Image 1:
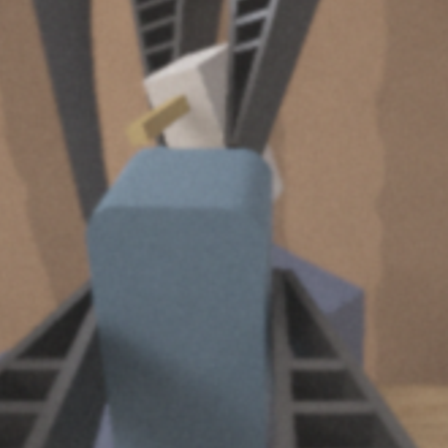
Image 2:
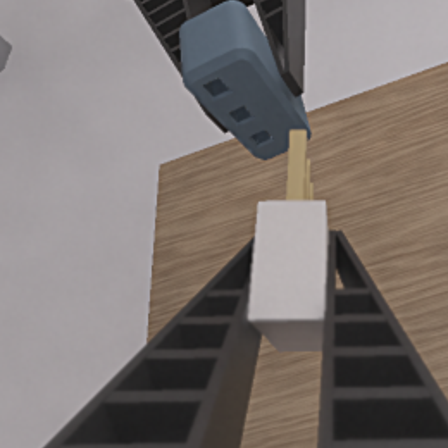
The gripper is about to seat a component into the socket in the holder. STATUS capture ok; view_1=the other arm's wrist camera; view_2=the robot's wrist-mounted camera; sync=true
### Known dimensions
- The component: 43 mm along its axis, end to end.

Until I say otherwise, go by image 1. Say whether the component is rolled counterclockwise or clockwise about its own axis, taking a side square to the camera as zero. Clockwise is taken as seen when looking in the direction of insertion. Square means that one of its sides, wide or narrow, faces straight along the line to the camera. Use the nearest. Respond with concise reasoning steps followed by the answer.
Across its leading end, its midline runs from (133, 126) to (187, 258)
Square to the camera, that would run from (108, 140) to (212, 247)
So it's rolled about 26° counterclockwise
Answer: counterclockwise
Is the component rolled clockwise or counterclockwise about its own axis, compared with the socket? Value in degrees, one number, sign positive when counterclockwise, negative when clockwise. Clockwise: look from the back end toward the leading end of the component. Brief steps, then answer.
Across its leading end, its midline runs from (133, 126) to (187, 258)
Matched to the socket, that would run from (155, 124) to (166, 258)
So it's rolled about 19° clockwise
Answer: -19
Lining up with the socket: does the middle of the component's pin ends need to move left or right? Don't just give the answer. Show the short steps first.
Leading end at (161, 194), socket at (227, 262)
Gap along the axis ≈ 24.4 mm
Pushed straight in, it lands at (130, 257)
Its miss has a component of 92.2 px left
Scale that way ≈ 6.48 px/mm
Offset = 92.2 / 6.48 = 14.2 mm
Answer: right
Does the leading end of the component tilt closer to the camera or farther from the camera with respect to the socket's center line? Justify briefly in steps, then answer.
Leading end at (161, 194)
30 mm back along its center line: (216, 141)
If it were straight, that would be at (187, 141)
The difference has a component of 11.3 px closer to the camera
At about 4.14 px/mm, that's 11.3 / 4.14 = 2.7 mm
Its back end leans asin(2.7 / 30) = 5° that way, so its leading end points farther from the camera
Answer: farther
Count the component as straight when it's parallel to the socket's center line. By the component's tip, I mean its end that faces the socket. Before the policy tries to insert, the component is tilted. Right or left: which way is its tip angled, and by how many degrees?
Left, 12 degrees
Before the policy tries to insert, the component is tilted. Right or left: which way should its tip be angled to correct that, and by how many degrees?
Right, 12 degrees
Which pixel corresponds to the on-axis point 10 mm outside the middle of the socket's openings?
(233, 232)
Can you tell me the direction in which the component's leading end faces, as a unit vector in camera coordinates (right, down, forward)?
[-0.29, 0.45, -0.84]
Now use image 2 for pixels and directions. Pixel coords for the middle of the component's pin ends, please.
(303, 163)
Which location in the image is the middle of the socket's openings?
(240, 116)
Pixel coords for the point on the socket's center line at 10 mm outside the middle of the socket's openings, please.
(244, 143)
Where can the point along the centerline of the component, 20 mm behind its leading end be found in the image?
(300, 236)
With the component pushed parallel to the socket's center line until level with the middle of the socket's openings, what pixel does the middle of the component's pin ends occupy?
(286, 94)
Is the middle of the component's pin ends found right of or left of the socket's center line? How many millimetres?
14.0 mm right
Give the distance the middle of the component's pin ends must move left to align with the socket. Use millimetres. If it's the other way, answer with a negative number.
14.0
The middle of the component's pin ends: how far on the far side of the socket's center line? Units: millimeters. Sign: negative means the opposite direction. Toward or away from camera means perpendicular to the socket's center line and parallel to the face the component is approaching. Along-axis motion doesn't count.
-5.6
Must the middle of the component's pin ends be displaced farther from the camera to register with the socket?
yes
